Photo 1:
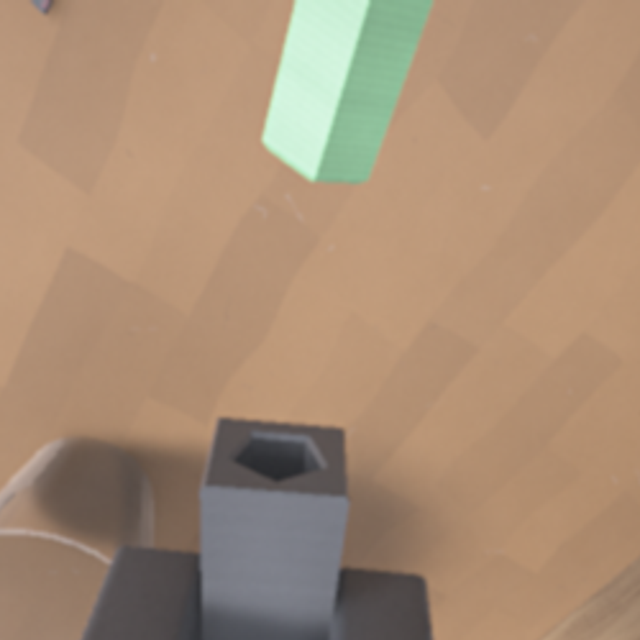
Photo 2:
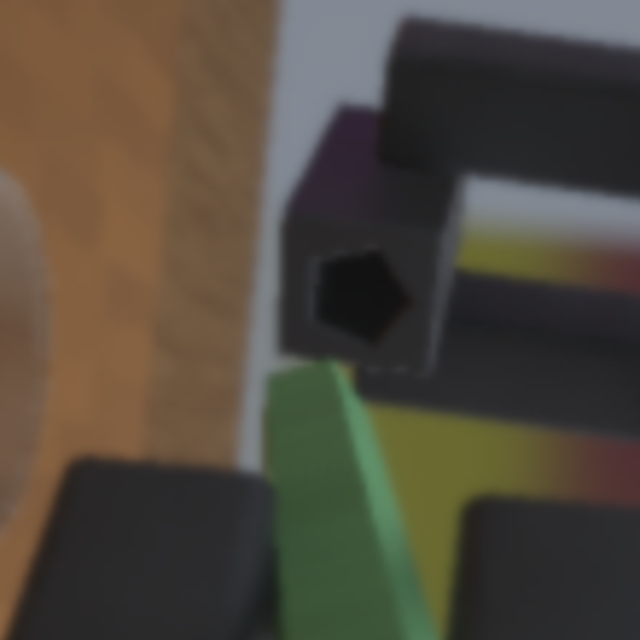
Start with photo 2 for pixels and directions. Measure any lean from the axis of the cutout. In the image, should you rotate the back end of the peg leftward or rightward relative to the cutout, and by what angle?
Leftward, 7°

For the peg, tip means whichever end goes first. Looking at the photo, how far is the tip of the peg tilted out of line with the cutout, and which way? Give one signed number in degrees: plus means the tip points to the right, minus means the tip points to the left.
-7°

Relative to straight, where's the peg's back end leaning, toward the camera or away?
It's leaning toward the camera.

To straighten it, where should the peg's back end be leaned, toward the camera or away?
It should be leaned away from the camera.

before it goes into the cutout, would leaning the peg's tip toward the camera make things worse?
no

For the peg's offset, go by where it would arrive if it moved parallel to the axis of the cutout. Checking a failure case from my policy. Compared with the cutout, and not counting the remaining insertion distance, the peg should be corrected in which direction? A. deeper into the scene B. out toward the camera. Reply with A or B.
A
